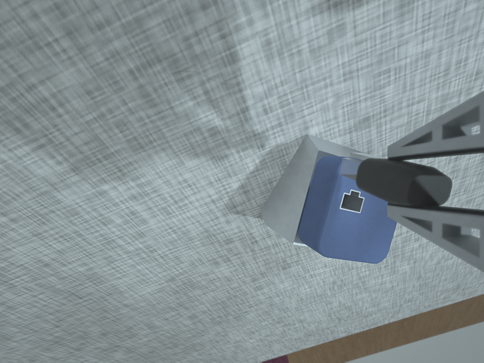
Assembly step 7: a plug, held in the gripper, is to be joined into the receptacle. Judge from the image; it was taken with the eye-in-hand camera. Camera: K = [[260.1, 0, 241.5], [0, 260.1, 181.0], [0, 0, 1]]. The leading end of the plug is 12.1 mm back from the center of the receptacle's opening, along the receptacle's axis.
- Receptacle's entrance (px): (352, 203)
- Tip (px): (353, 166)
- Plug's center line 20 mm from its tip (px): (389, 178)
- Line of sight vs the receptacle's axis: 44 deg
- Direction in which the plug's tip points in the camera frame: [-0.18, -0.25, 0.95]
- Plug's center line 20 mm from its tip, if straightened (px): (398, 171)
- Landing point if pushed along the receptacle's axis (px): (333, 163)
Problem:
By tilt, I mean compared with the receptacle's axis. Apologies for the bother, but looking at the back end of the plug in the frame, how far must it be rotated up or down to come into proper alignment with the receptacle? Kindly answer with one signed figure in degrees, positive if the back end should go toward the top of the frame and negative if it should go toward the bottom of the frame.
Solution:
+8°
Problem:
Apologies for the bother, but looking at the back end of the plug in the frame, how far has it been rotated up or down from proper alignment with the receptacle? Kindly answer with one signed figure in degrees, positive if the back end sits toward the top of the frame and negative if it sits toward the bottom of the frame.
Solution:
-8°
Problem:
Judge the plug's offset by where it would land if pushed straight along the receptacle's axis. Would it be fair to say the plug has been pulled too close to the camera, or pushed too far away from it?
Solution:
pulled
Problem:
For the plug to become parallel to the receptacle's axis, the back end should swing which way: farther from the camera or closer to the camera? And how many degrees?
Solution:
8 deg farther
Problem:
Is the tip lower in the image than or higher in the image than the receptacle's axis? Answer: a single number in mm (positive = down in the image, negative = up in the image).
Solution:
-15.6
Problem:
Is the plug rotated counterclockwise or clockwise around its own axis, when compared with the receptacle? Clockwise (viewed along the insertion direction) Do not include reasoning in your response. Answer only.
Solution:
Counterclockwise
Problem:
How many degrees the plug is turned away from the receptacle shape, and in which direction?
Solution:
13° counterclockwise
